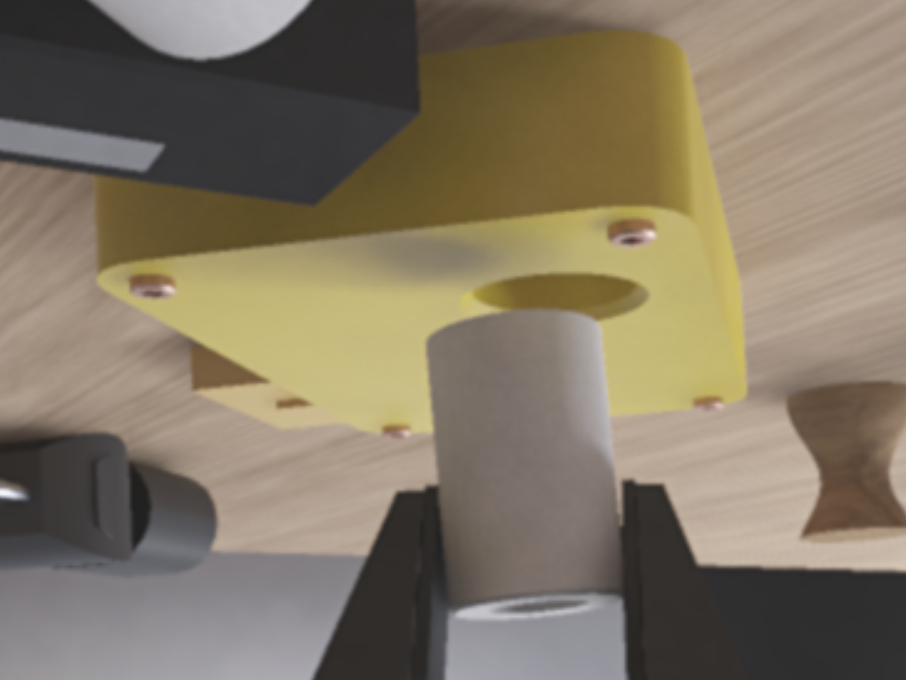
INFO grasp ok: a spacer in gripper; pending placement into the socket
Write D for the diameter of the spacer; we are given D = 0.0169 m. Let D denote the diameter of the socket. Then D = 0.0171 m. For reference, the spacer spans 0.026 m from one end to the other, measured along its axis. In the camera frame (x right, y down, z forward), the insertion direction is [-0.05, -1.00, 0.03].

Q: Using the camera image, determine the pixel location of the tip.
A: (512, 338)
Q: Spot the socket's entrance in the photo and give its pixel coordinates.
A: (554, 301)
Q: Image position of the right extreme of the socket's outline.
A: (637, 297)
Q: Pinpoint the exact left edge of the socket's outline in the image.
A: (472, 305)
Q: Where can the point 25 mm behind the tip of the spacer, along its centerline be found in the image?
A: (537, 596)
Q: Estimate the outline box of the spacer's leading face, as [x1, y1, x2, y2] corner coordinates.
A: [425, 309, 600, 364]
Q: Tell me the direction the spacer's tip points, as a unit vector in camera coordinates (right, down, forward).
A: [-0.10, -0.99, 0.08]
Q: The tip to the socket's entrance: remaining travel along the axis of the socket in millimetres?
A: 6 mm
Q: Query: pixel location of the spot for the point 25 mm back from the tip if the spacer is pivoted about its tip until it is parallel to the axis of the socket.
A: (525, 598)
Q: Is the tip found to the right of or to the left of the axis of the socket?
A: left
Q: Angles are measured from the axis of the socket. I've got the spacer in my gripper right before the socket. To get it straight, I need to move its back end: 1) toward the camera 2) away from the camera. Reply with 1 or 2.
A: 2
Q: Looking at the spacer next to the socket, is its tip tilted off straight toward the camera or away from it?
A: Its tip is tilted off away from the camera.
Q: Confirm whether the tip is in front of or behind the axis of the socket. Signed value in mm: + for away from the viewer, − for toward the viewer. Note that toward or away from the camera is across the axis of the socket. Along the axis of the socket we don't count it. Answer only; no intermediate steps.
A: -10
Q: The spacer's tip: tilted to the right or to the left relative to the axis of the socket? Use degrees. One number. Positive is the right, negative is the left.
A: -3
